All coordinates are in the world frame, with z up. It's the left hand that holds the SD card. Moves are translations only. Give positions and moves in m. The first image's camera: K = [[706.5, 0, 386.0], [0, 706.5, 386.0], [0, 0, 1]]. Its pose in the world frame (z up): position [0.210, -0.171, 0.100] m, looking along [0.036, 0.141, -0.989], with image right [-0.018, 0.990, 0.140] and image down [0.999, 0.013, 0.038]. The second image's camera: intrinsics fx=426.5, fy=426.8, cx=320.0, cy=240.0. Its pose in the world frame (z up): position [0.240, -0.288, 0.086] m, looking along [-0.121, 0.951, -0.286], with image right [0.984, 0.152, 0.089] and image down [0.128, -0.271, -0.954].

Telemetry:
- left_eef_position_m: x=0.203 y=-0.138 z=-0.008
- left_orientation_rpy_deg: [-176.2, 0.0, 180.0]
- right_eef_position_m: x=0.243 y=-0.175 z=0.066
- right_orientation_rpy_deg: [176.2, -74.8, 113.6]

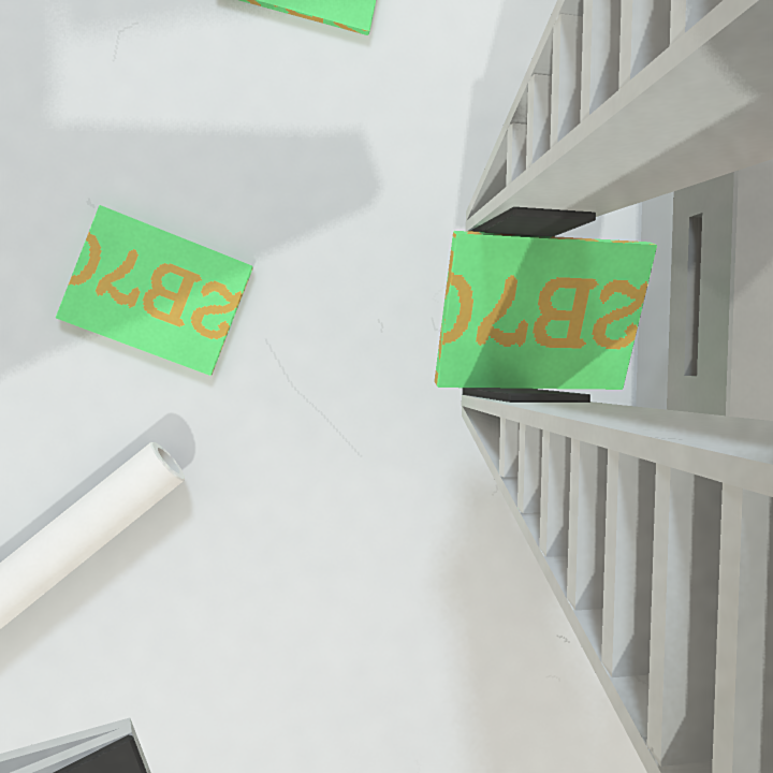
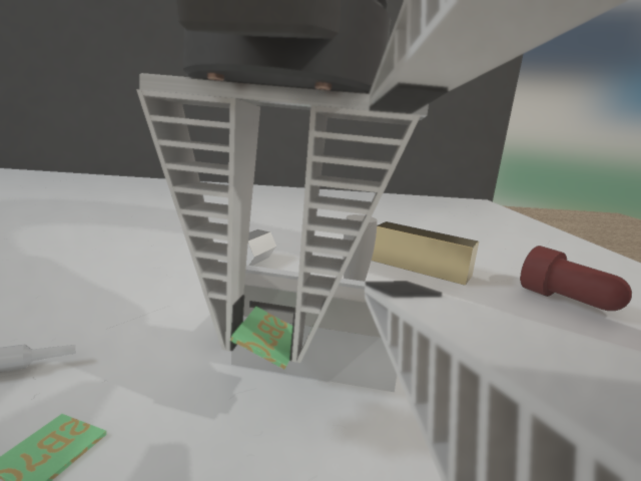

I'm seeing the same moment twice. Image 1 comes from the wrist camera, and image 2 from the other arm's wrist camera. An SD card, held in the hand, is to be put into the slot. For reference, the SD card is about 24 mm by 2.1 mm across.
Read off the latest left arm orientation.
[-176.2, 0.0, 180.0]

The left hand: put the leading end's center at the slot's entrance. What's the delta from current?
x=-0.004 y=0.008 z=0.002
